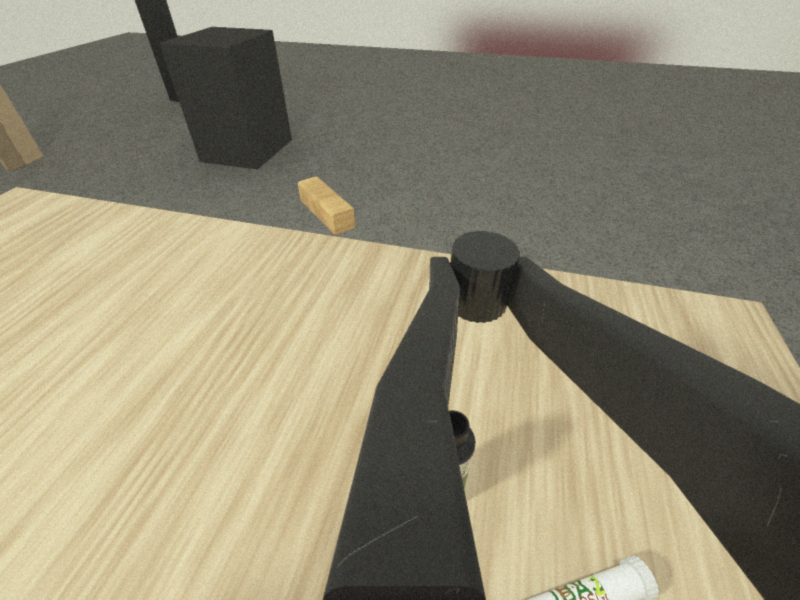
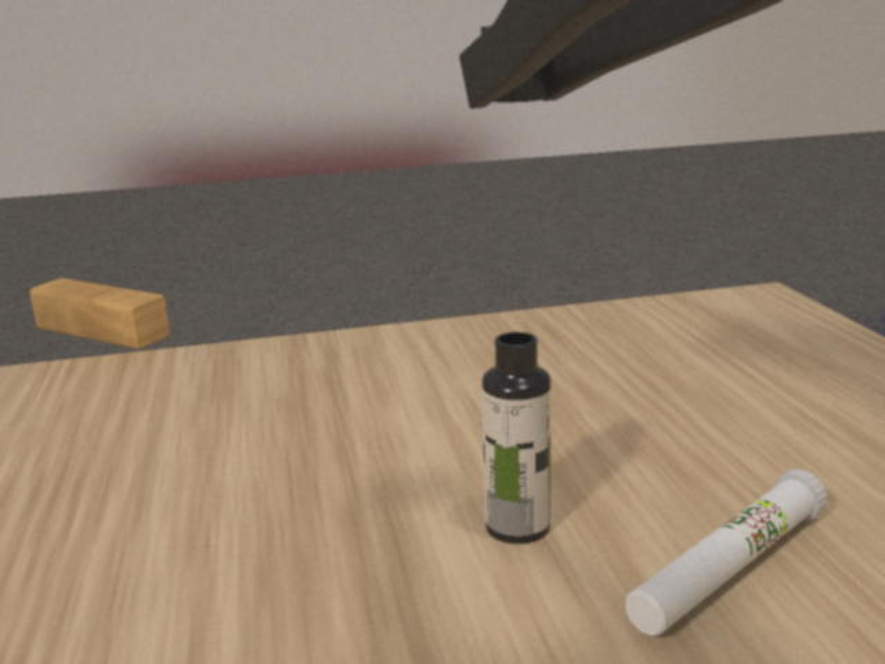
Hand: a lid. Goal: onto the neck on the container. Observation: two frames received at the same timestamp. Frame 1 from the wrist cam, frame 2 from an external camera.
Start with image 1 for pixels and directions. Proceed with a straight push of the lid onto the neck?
Yes. It's lined up and straight, so guide it straight on.
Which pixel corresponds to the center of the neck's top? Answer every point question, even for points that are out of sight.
(454, 423)
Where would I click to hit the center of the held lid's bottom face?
(476, 301)
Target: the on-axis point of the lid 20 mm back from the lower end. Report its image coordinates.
(484, 257)
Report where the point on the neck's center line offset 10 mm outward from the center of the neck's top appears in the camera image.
(456, 412)
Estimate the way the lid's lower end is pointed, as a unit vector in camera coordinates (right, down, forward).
[0.00, 0.74, 0.67]
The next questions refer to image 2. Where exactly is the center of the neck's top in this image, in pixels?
(516, 338)
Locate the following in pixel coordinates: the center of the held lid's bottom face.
(514, 98)
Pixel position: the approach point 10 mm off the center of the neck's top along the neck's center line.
(515, 313)
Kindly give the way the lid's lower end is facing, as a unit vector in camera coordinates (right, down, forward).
[0.04, 0.94, 0.35]
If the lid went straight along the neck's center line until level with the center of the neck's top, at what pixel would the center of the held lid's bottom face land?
(516, 339)
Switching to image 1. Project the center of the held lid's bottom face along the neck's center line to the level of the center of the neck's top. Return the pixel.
(454, 424)
